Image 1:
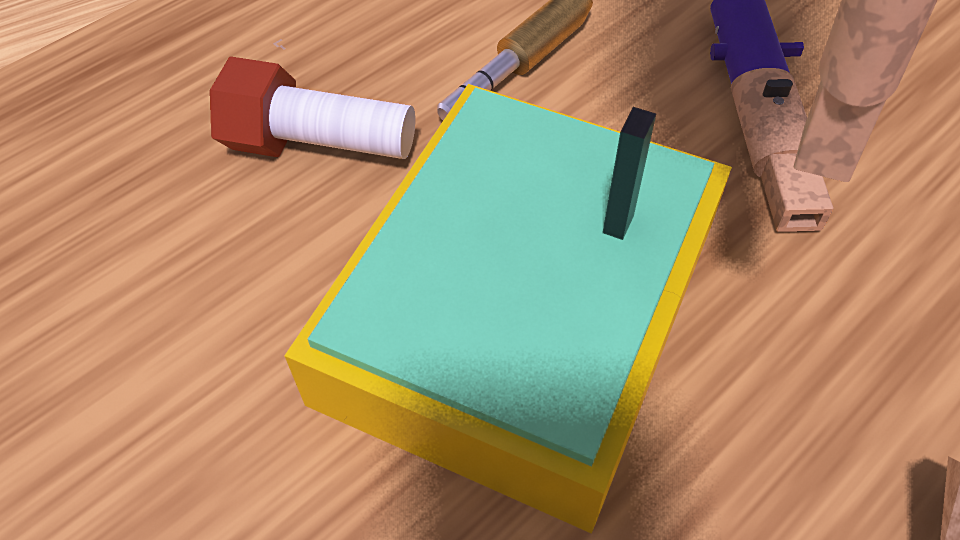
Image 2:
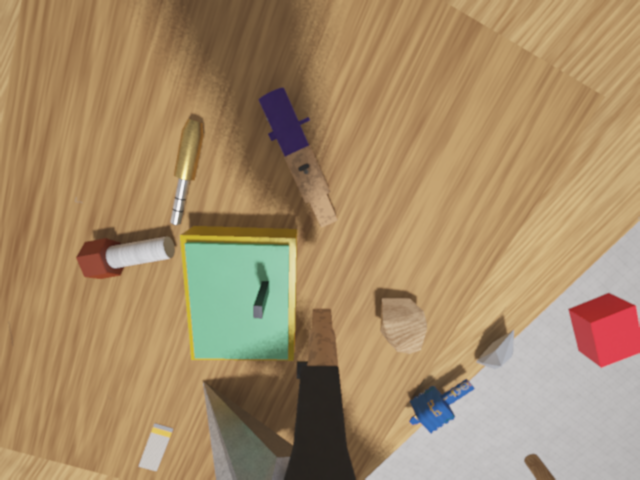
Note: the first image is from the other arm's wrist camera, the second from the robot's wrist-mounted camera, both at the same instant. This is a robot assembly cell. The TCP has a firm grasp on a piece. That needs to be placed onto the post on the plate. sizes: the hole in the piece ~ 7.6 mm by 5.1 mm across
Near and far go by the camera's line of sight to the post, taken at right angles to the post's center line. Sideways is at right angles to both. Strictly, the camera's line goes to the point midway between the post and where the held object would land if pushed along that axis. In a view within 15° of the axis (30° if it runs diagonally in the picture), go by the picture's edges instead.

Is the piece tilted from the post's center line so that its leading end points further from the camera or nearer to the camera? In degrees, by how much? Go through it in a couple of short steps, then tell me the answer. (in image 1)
Leading end at (825, 153)
20 mm back along its center line: (864, 58)
If it were straight, that would be at (869, 63)
The difference has a component of 3.6 px further from the camera
At about 4.31 px/mm, that's 3.6 / 4.31 = 0.8 mm
Its rear end leans asin(0.8 / 20) = 2° that way, so its leading end points nearer to the camera
=> 2° nearer

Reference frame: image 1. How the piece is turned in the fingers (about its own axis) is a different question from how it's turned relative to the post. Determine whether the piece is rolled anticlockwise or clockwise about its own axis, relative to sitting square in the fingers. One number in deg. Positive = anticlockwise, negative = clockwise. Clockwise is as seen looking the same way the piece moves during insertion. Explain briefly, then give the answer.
Across its leading end, its midline runs from (798, 147) to (853, 160)
Square in the fingers, that would run from (798, 147) to (853, 160)
So it's rolled about 0°
=> 0

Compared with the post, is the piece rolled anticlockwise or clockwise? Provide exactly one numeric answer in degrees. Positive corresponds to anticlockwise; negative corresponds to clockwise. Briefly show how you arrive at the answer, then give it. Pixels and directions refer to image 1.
Across its leading end, its midline runs from (798, 147) to (853, 160)
Matched to the post, that would run from (798, 146) to (853, 161)
So it's rolled about 2° anticlockwise
=> 2

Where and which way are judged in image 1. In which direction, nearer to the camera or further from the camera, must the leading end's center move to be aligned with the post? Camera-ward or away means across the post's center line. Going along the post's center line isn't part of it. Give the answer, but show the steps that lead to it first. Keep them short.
Image 1: leading end at (825, 153), post at (638, 122)
Image 2: leading end at (321, 319), post at (257, 312)
Let g be the gap along the axis, d the offset away from image 1's camera, and s the offset to the right in image 1
s ≈ 32.3 mm
In image 1 it looks 0.0 mm out along the axis: 0.71 g + 0.7 d - 0.1 s = 0.0
In image 2 it looks -4.9 mm out along the axis: 0.51 g - 0.81 d - 0.28 s = -4.9
Solving: g = 5.9 mm, d = -1.4 mm
=> further

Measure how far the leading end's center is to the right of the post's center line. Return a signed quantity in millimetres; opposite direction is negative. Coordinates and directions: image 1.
32.3

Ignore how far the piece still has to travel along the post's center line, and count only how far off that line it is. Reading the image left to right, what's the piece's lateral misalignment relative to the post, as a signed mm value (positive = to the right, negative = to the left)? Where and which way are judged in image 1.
+32.3 mm
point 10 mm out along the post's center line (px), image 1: (646, 81)
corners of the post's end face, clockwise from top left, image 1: (633, 106), (656, 113), (644, 139), (620, 131)
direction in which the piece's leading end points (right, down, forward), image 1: [0.03, 0.62, 0.79]
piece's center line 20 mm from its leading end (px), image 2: (322, 342)
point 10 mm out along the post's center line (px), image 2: (254, 323)
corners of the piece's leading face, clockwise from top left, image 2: (312, 308), (331, 308), (331, 329), (312, 329)
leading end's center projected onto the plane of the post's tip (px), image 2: (321, 313)
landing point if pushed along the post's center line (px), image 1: (815, 176)
